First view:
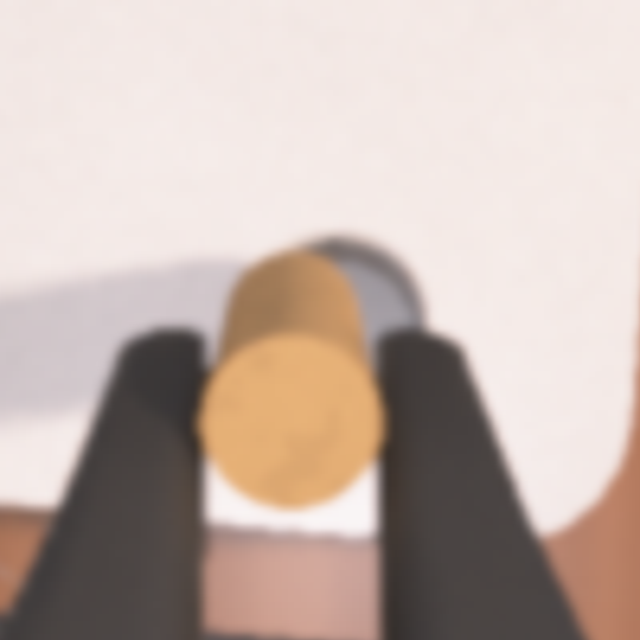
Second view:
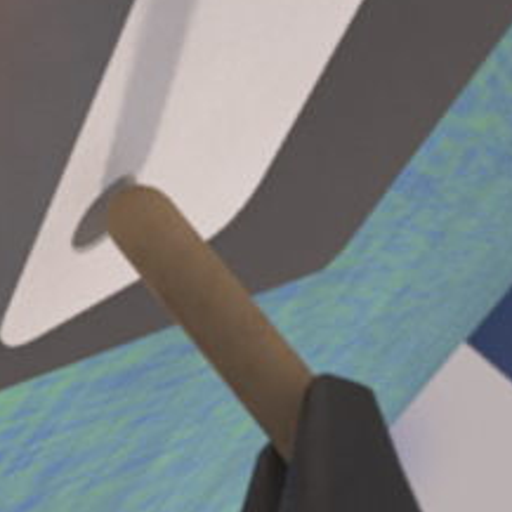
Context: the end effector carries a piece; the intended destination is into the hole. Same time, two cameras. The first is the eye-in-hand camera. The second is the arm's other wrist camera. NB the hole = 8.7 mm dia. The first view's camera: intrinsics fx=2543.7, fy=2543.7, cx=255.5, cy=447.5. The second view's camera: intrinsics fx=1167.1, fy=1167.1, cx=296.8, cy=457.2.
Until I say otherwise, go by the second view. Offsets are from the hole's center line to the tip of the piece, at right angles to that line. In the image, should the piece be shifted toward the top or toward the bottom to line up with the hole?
Toward the bottom
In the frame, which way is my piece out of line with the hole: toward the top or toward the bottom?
top
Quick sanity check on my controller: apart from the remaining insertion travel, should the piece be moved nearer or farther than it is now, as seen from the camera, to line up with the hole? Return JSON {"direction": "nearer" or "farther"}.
{"direction": "farther"}
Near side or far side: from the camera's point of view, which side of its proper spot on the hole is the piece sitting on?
Near side
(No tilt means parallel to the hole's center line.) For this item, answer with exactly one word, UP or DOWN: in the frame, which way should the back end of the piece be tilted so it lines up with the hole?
UP
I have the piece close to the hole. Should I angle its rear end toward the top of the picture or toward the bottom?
Top
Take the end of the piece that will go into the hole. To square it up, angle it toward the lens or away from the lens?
Toward the lens
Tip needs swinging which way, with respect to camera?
Toward the camera.
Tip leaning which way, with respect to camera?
Away from the camera.
